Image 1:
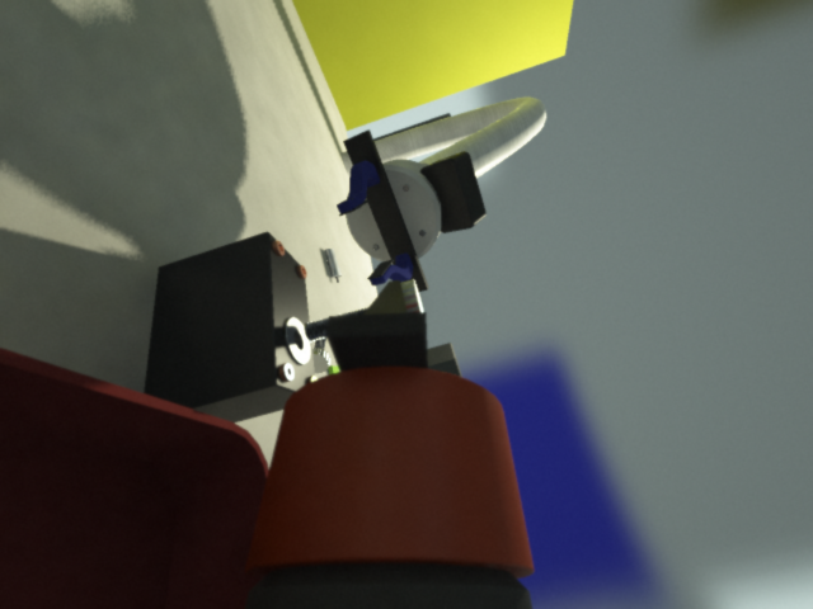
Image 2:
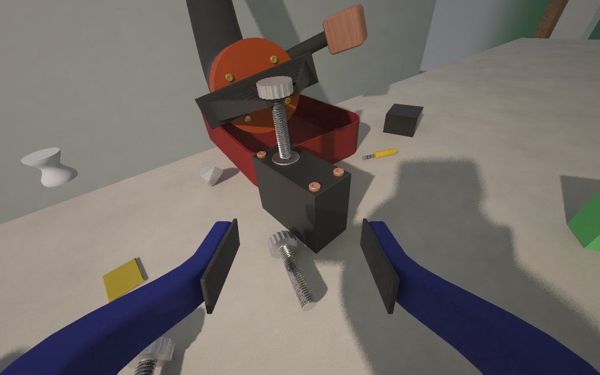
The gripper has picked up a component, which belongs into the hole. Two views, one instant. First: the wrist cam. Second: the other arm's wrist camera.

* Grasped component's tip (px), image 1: (307, 332)
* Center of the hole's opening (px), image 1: (299, 340)
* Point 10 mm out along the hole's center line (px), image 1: (322, 333)
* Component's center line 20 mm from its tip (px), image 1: (355, 320)
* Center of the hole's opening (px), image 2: (285, 156)
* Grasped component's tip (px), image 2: (285, 156)
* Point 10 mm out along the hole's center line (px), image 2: (284, 143)
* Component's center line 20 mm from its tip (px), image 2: (281, 127)
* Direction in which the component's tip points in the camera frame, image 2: [0.10, 0.77, 0.63]
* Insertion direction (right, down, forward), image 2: [0.06, 0.79, 0.61]
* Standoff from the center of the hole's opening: 2.8 mm
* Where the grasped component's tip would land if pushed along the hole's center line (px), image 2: (286, 159)
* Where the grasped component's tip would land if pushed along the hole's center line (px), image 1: (301, 334)

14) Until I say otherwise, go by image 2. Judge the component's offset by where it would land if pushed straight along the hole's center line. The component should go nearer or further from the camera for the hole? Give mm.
Further, 4.2 mm.

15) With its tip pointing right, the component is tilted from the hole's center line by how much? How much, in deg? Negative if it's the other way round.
2.1

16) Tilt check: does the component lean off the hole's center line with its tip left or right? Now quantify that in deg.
2.1° right

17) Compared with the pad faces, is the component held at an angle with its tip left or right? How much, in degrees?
9.3° left
